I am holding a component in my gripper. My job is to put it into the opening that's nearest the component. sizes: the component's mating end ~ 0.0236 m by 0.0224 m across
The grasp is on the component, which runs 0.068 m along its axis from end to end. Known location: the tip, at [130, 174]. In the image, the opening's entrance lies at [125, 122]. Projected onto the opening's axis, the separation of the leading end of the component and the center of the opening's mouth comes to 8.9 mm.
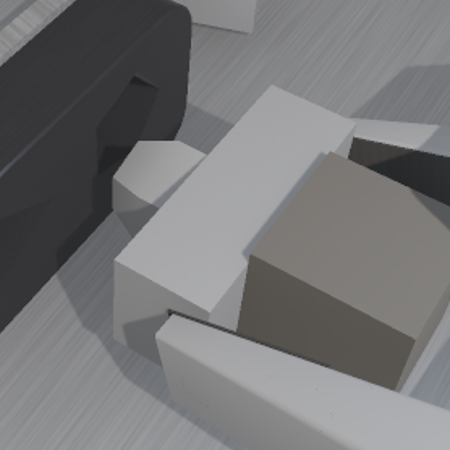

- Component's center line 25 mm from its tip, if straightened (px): [231, 229]

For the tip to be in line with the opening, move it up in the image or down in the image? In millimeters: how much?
9.2 mm up

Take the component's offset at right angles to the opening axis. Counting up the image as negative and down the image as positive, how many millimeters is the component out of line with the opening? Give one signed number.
+9.2 mm

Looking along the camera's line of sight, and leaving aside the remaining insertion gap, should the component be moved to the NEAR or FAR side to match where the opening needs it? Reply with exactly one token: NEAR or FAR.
FAR
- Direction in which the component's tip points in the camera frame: [-0.83, -0.44, 0.34]

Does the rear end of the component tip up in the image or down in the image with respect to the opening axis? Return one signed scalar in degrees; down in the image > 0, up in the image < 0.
-1.5
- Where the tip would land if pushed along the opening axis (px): [96, 155]

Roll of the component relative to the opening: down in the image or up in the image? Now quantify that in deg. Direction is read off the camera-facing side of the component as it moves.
3.2 deg up

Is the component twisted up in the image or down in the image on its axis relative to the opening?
Up
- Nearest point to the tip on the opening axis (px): [159, 140]
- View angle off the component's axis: 67.9 deg
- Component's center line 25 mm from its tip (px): [232, 226]
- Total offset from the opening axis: 10.8 mm
